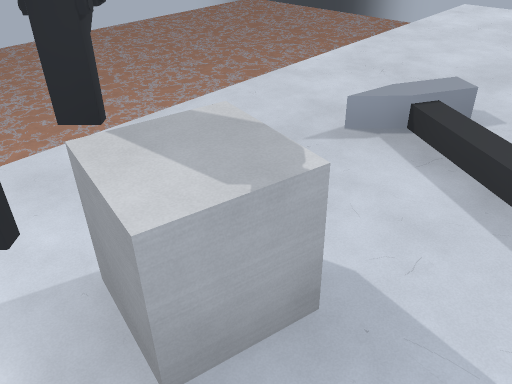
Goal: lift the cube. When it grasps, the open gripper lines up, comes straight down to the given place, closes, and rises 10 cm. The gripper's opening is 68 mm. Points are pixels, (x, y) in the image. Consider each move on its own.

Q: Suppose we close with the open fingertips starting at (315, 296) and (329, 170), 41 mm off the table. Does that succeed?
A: No

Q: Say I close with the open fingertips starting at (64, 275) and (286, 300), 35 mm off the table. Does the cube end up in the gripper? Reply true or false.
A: false
